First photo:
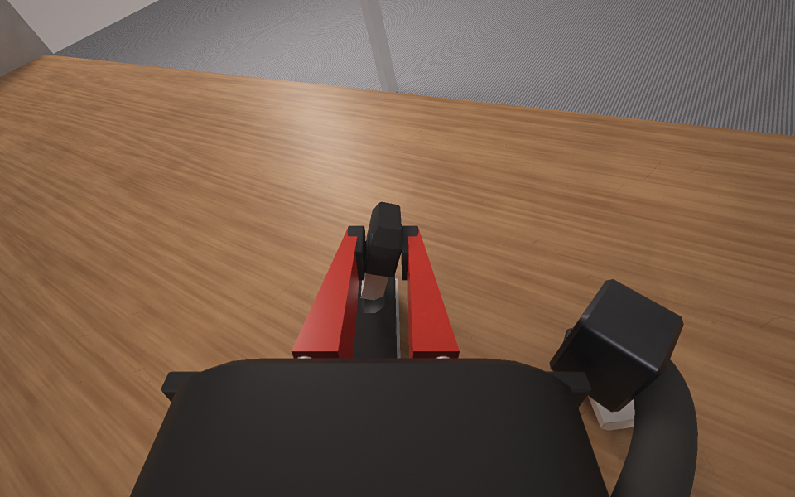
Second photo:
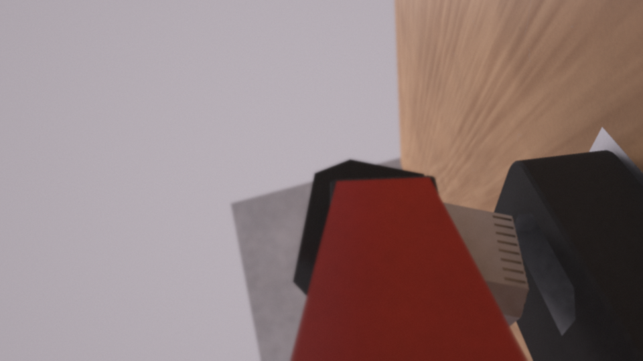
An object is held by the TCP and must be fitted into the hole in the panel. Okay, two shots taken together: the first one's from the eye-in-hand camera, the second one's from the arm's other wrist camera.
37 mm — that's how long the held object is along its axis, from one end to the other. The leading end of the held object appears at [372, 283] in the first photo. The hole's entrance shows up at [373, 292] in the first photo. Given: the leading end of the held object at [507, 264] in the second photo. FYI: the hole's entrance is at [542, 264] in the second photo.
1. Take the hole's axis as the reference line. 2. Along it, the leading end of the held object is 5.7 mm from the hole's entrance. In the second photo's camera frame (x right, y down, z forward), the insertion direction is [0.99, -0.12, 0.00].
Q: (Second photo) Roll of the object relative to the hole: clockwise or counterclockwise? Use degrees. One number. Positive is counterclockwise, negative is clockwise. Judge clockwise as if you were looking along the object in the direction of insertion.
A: -1
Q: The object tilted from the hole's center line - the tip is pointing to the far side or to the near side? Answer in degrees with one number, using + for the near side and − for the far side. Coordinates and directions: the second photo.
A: -6
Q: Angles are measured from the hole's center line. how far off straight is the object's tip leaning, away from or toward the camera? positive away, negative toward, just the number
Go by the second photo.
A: +6°
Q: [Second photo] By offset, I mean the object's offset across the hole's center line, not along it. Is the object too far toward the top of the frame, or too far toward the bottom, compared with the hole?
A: Too far toward the top
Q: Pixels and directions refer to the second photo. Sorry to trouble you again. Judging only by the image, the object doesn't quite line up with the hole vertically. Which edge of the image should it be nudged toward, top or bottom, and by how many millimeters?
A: Bottom, 0.7 mm
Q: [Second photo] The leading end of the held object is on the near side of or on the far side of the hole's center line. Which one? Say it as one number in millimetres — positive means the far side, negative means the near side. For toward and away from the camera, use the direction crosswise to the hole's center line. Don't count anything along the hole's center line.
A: +0.5
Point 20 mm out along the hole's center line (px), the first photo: [371, 265]
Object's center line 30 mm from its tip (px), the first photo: [386, 229]
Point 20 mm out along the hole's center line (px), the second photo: [428, 278]
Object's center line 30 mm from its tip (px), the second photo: [341, 232]
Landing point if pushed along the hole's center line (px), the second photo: [539, 260]
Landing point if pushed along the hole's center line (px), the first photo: [373, 291]
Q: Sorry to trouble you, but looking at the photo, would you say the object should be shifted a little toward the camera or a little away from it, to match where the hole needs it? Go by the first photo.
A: toward
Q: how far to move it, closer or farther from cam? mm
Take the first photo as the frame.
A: closer, 0.9 mm
